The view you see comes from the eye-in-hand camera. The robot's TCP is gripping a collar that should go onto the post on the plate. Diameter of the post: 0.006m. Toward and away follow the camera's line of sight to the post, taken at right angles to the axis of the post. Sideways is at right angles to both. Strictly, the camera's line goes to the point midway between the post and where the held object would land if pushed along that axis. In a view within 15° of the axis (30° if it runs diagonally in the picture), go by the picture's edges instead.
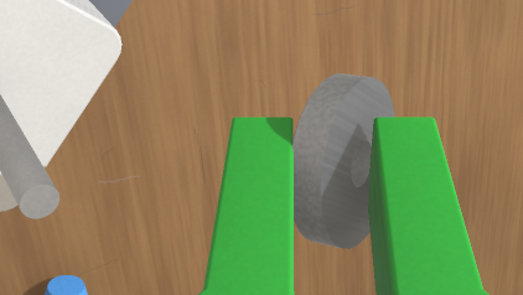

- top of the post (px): [39, 201]
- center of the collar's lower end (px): [329, 157]
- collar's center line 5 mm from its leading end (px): [357, 162]
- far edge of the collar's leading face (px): [351, 203]
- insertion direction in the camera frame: [-0.50, -0.47, 0.73]
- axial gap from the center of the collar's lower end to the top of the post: 11 mm
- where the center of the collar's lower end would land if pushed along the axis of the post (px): [296, 127]
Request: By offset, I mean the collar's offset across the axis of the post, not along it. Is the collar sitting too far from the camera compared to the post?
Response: Yes
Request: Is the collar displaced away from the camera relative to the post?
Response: Yes
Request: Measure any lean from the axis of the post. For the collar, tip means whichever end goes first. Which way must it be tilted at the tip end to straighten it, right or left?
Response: right
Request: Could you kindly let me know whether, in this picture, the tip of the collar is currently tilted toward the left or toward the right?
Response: The tip is tilted toward the left.
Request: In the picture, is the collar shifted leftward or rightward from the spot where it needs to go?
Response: It's shifted rightward.
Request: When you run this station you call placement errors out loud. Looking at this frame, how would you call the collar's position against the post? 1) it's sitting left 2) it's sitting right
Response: 2
